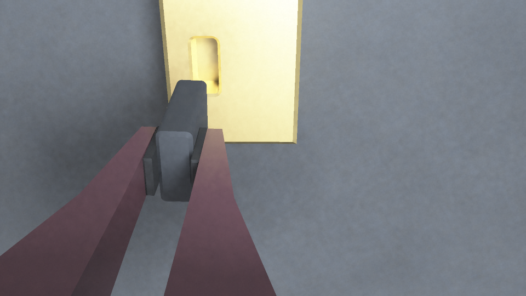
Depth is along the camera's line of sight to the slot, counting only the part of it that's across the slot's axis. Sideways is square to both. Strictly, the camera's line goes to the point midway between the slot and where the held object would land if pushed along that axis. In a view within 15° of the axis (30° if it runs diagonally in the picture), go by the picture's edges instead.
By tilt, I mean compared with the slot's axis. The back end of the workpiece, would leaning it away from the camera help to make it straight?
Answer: No
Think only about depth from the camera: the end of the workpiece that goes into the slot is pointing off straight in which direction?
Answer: Toward the camera
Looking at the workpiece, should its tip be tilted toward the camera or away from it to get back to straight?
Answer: away
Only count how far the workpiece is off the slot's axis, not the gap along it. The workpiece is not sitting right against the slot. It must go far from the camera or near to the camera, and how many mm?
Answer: Near to the camera, by 1.5 mm.
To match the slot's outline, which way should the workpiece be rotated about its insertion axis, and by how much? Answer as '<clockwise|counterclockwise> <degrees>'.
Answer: counterclockwise 2
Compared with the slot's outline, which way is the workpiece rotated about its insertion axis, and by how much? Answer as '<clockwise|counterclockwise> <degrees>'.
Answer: clockwise 2
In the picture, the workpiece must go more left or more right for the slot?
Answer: More left
